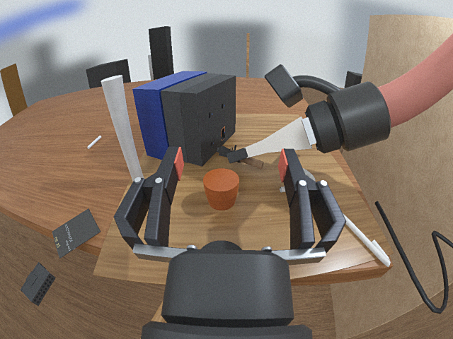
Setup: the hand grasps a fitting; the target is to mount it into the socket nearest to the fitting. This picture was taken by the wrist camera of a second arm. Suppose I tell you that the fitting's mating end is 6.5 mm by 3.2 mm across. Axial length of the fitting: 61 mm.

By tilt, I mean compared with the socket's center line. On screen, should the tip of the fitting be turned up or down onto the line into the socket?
down
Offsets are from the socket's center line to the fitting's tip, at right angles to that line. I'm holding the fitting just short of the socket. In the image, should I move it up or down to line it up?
up
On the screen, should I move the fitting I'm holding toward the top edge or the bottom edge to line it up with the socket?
top
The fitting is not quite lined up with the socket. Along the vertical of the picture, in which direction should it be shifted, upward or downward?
Upward
